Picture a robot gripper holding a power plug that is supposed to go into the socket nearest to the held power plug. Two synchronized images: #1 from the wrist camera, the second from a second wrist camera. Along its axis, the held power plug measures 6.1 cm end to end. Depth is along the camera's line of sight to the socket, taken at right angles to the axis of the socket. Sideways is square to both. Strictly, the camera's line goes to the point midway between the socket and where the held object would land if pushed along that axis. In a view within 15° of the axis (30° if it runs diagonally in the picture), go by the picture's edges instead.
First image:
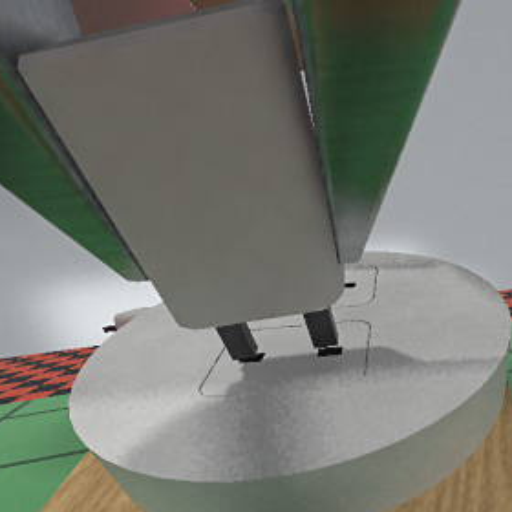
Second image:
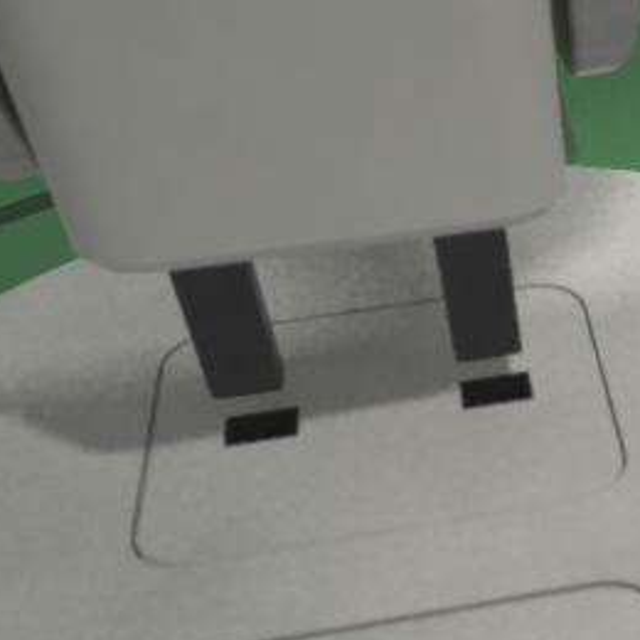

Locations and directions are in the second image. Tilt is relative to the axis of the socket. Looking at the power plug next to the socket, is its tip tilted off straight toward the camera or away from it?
Its tip is tilted off toward the camera.
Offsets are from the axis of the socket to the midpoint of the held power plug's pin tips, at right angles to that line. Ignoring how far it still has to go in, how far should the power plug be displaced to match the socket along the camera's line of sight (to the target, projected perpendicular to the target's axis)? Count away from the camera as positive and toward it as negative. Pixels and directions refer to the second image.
-2.2 mm
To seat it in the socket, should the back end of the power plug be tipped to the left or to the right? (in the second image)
left
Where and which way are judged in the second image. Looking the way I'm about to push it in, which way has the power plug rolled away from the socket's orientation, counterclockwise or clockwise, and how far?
Counterclockwise, 3°.
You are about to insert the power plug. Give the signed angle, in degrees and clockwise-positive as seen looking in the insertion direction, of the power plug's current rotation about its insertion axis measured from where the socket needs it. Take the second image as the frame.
-3°
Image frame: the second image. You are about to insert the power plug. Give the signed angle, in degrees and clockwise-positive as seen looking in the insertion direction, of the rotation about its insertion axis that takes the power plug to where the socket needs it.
+3°
